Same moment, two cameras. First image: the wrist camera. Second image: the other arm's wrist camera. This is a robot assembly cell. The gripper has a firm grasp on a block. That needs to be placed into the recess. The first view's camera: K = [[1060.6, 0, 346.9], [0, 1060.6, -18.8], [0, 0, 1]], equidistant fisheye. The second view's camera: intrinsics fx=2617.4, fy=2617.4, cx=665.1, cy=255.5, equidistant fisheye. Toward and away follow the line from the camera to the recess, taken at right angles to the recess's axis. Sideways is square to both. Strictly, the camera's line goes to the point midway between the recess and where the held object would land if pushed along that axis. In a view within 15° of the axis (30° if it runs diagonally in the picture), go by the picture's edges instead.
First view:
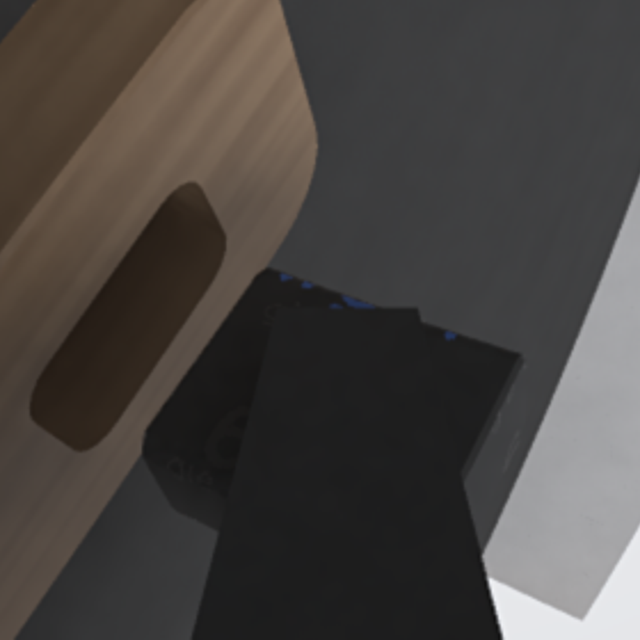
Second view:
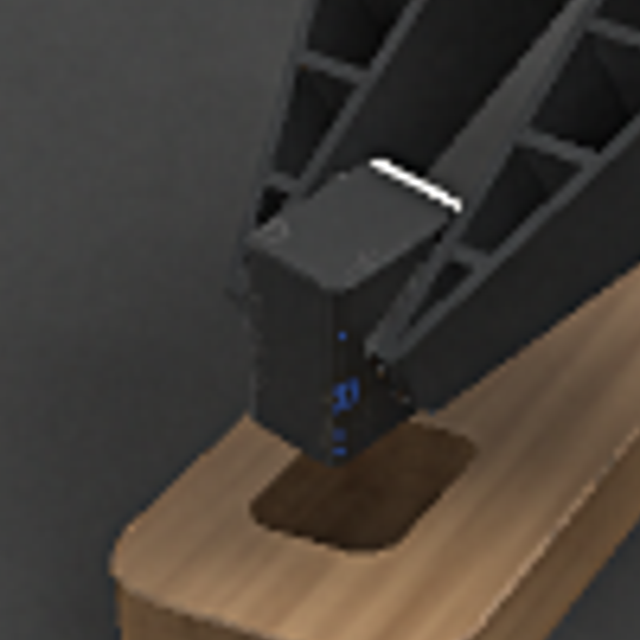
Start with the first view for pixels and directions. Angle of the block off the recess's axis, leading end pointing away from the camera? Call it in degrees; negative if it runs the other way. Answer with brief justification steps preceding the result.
If it were straight, the block would be seen about 70° from end-on
It's seen about 65° from end-on
Its rear end leans 70 - 65 = 5° nearer to the camera, so its leading end points further from the camera
So: 5
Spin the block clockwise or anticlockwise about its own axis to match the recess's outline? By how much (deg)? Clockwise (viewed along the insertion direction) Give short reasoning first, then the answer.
Across its leading end, its midline runs from [156, 478] to [276, 305]
Matched to the recess, that would run from [165, 487] to [270, 292]
So it's rolled about 13° clockwise
So: Anticlockwise, 13°
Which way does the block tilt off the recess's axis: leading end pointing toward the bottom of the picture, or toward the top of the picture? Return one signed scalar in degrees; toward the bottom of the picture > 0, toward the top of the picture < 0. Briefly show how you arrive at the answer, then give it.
Leading end at [219, 388]
20 mm back along its center line: [420, 471]
If it were straight, that would be at [414, 495]
The difference has a component of 24.5 px toward the top of the picture
At about 11.69 px/mm, that's 24.5 / 11.69 = 2.1 mm
Its rear end leans asin(2.1 / 20) = 6° that way, so its leading end points toward the bottom of the picture
So: 6
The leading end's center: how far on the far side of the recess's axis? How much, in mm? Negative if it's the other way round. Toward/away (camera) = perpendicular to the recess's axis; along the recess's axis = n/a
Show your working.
The first view: leading end at [219, 388], recess at [136, 322]
The second view: leading end at [352, 400], recess at [364, 479]
Let g be the gap along the axis, d the offset away from the first view's camera, and s the offset downward in the first view
s ≈ 1.3 mm
In the first view it looks 9.4 mm out along the axis: 0.9 g + 0.43 d = 9.4
In the second view it looks -0.8 mm across the axis (right is positive): -0.92 d + 0.39 s = -0.8
Solving: g = 9.8 mm, d = 1.4 mm
So: 1.4
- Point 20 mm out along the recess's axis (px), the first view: [319, 428]
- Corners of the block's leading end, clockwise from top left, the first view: [264, 262], [287, 343], [175, 509], [136, 442]
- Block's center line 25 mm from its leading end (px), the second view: [355, 222]
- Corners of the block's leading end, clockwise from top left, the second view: [247, 417], [370, 333], [456, 383], [334, 471]
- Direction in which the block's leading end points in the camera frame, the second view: [-0.08, 0.80, 0.60]
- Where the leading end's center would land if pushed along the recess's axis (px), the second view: [357, 471]
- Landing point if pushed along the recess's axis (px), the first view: [134, 338]
